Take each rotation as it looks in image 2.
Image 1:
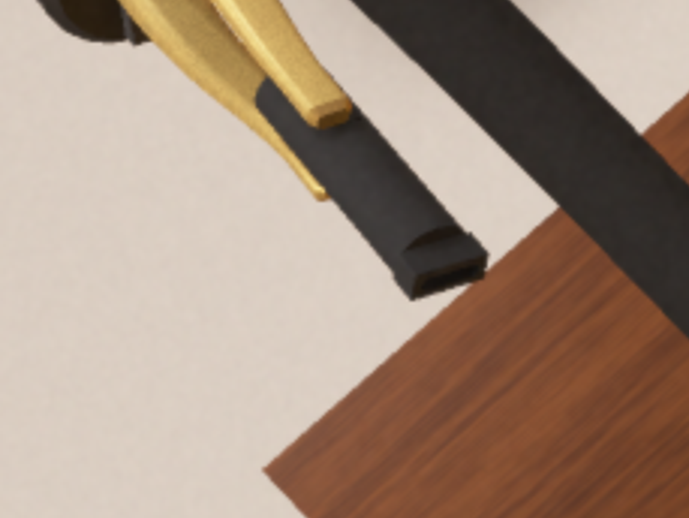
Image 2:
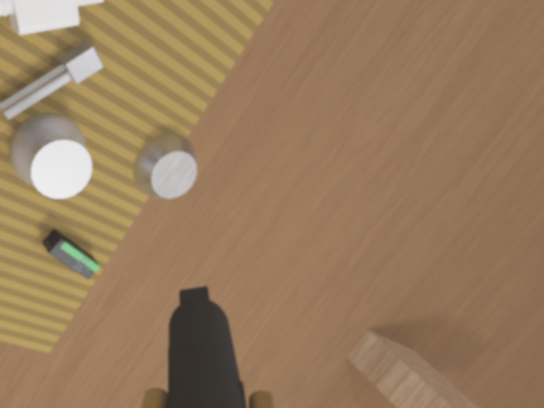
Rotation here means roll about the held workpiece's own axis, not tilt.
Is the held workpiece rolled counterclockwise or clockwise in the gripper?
counterclockwise
